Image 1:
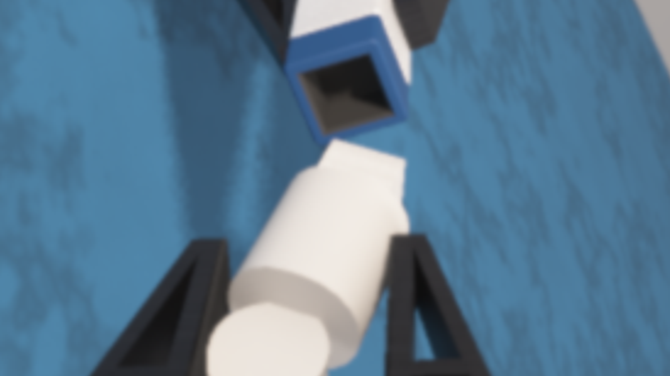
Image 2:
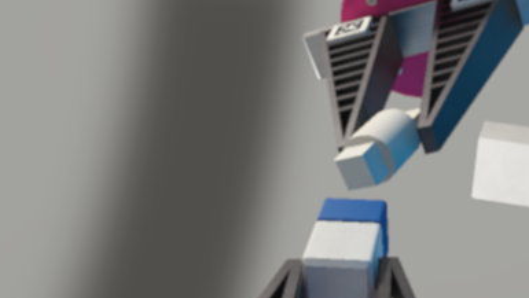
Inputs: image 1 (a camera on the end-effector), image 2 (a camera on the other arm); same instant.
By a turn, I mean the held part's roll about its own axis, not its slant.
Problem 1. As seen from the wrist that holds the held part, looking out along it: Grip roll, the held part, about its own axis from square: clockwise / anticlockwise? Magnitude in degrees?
clockwise, 6 degrees
